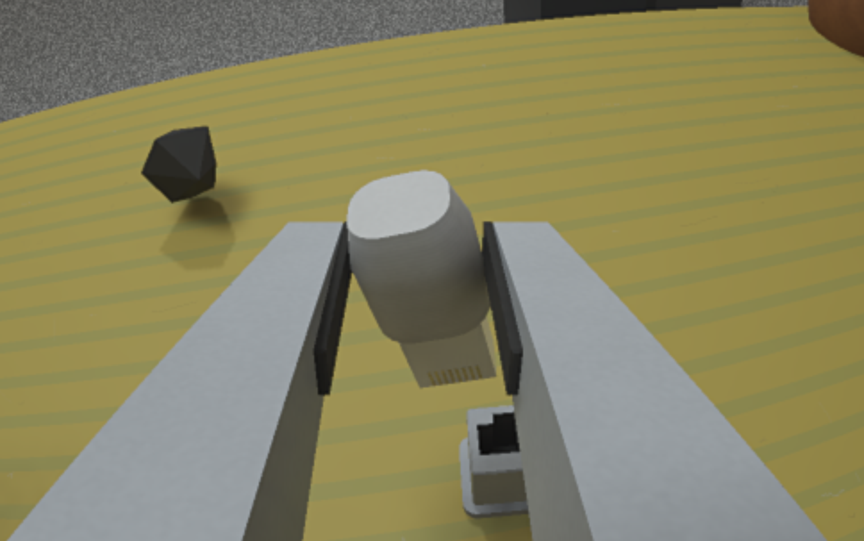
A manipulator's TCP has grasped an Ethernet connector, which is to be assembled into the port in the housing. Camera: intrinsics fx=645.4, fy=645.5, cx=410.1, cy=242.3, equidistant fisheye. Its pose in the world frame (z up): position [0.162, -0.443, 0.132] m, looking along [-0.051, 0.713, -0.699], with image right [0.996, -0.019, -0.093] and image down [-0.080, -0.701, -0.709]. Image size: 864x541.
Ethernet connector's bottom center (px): (457, 365)
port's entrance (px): (508, 437)
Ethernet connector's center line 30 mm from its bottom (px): (404, 222)
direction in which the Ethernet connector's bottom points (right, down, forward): [0.26, 0.70, 0.67]
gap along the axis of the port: 32.7 mm
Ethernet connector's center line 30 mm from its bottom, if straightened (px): (447, 218)
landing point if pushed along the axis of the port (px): (463, 460)
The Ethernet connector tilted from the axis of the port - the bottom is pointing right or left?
right
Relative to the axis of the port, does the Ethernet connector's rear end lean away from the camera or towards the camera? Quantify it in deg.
0 degrees
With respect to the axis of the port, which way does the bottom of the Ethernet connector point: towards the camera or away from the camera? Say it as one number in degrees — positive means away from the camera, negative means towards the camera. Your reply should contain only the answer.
0
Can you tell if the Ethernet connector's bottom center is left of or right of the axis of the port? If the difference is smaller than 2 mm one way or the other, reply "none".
left
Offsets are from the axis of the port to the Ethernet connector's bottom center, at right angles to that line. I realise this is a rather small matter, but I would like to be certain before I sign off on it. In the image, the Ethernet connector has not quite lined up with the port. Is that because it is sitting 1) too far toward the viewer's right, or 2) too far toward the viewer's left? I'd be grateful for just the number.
2
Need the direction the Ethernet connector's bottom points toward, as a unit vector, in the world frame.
[0.17, -0.02, -0.99]
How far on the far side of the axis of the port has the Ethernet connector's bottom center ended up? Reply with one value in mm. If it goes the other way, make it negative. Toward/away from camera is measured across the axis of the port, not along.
-5.0
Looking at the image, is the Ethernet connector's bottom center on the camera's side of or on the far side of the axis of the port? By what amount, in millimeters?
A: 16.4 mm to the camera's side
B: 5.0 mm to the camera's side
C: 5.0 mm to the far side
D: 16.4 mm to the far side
B
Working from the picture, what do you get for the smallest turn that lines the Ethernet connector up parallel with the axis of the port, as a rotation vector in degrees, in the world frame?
[1, 10, 0]
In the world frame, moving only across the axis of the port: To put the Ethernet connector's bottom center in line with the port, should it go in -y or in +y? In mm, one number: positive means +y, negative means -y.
4.2
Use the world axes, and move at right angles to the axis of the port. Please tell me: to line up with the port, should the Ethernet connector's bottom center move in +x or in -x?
+x
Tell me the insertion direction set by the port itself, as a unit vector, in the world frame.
[0.00, 0.00, -1.00]
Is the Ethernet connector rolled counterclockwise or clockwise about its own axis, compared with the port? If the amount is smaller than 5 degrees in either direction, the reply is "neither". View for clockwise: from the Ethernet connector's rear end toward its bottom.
neither
